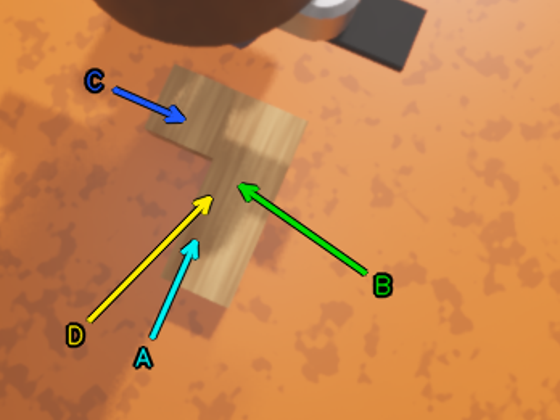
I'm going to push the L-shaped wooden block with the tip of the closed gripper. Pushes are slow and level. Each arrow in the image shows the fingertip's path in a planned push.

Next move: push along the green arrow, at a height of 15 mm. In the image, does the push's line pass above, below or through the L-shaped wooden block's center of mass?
Through it

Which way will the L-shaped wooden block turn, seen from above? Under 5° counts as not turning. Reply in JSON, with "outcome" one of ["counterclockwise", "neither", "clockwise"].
{"outcome": "neither"}
